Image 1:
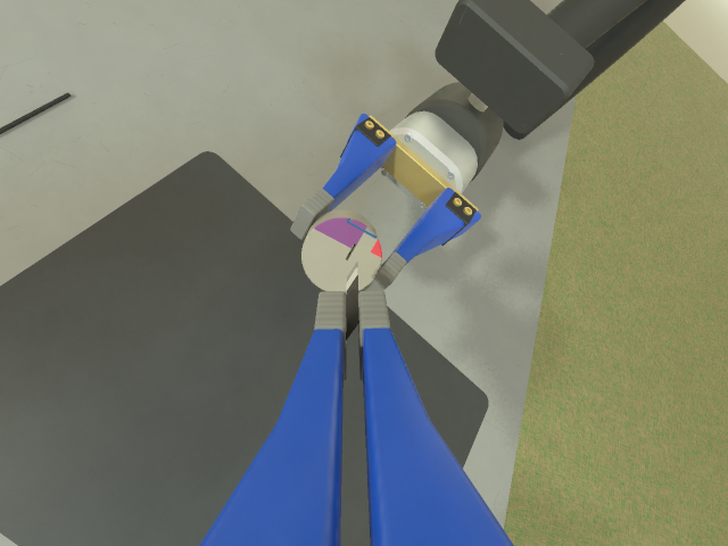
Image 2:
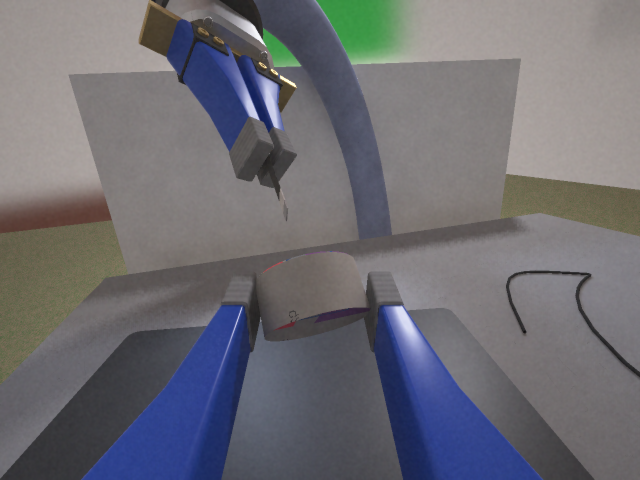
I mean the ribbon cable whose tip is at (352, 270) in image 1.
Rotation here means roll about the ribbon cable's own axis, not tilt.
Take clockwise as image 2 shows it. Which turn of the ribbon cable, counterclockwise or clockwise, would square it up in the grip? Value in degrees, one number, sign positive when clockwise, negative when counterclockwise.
30
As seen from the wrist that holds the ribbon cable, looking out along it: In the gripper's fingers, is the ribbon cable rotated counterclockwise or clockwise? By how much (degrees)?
Clockwise, 30°
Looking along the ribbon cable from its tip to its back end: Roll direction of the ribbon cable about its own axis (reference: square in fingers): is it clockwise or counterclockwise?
Counterclockwise
